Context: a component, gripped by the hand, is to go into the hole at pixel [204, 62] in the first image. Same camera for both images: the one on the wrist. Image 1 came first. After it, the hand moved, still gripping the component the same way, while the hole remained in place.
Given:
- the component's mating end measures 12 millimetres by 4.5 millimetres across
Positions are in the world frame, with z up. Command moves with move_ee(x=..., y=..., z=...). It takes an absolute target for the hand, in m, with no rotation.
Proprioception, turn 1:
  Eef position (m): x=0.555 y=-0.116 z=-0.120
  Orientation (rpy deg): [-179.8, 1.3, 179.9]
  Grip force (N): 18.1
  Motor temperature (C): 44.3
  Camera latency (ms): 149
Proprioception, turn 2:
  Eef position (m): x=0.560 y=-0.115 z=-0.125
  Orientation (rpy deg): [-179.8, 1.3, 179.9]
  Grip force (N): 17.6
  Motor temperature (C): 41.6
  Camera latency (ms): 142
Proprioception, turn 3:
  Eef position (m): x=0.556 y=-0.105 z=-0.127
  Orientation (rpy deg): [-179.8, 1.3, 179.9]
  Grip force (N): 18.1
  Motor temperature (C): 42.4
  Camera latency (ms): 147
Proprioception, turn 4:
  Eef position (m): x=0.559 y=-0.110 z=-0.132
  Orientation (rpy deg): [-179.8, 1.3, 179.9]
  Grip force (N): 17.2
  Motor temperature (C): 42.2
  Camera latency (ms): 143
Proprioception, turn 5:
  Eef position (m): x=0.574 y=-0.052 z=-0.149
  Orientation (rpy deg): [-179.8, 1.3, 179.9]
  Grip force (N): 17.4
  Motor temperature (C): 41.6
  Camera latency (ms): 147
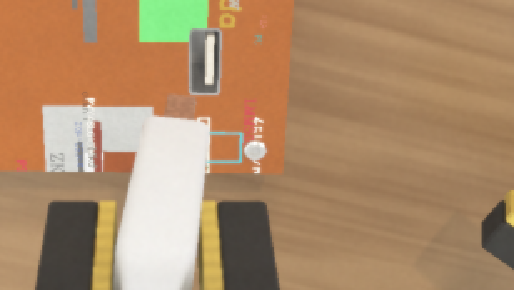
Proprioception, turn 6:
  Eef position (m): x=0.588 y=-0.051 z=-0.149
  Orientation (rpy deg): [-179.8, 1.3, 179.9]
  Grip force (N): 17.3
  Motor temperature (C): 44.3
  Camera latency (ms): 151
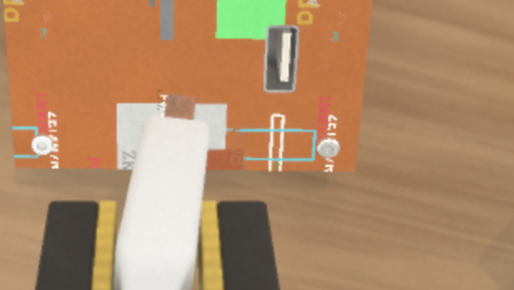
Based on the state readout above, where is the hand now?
x=0.588 y=-0.051 z=-0.149

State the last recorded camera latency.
151 ms

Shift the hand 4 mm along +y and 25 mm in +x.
move_ee(x=0.613, y=-0.047, z=-0.149)
